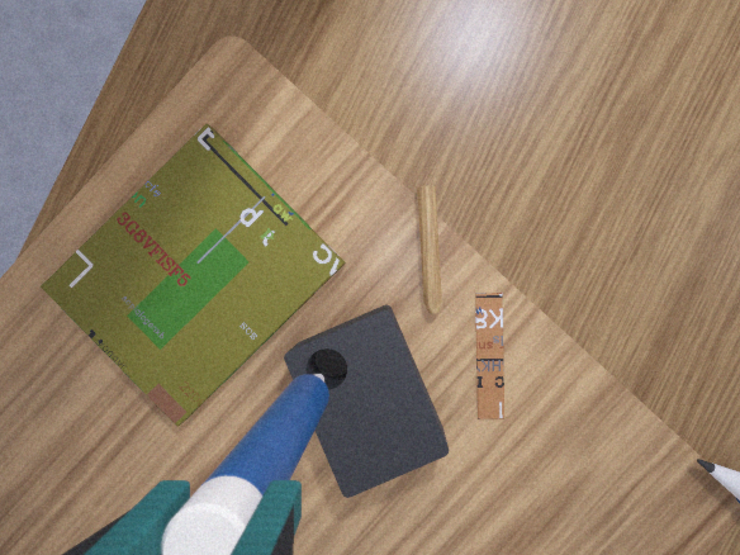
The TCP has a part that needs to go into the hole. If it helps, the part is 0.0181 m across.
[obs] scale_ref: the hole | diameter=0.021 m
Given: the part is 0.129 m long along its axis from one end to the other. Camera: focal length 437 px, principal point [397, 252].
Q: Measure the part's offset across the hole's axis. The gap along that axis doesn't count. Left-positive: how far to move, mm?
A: -1.3 mm
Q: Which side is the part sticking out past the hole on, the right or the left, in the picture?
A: left
